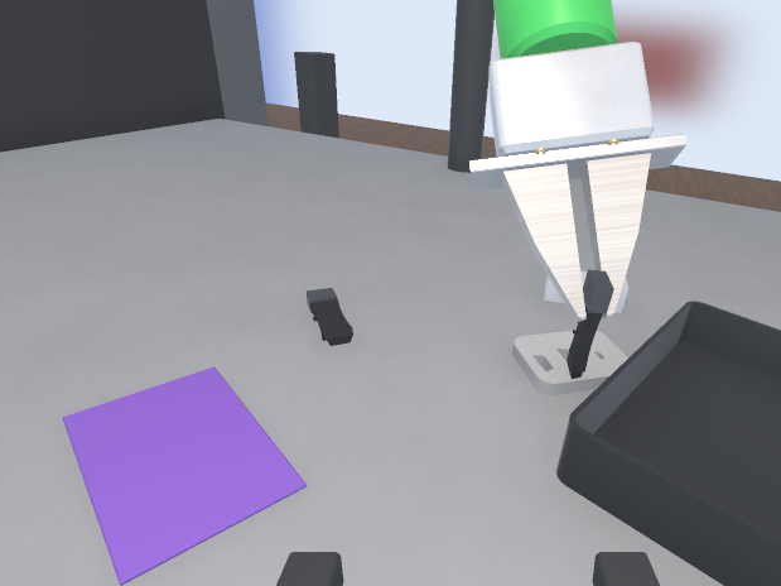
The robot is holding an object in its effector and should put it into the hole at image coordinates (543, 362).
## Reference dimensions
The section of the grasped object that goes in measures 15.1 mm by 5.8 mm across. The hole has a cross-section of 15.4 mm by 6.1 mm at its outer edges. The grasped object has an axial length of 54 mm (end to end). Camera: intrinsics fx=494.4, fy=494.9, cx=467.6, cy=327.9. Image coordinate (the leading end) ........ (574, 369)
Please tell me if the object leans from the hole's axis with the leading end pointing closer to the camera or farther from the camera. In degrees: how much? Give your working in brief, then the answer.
If it were straight, the object would be seen about 56° from end-on
It's seen about 52° from end-on
Its top leans 56 - 52 = 4° closer to the camera, so its leading end points farther from the camera
Answer: Farther, 4°

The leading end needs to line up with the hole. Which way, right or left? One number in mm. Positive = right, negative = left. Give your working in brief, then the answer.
Leading end at (574, 369), hole at (543, 362)
Gap along the axis ≈ 0.8 mm
Pushed straight in, it lands at (573, 371)
Its miss has a component of 31.2 px right
Scale that way ≈ 1.95 px/mm
Offset = 31.2 / 1.95 = 16.0 mm
Answer: -16.0

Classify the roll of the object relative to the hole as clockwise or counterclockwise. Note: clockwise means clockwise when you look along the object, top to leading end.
Clockwise

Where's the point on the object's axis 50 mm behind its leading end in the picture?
(598, 287)

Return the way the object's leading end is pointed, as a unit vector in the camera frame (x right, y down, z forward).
[-0.10, 0.80, 0.59]

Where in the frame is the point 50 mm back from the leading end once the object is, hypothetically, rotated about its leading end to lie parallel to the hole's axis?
(594, 282)

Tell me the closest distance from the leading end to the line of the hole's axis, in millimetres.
16.0 mm
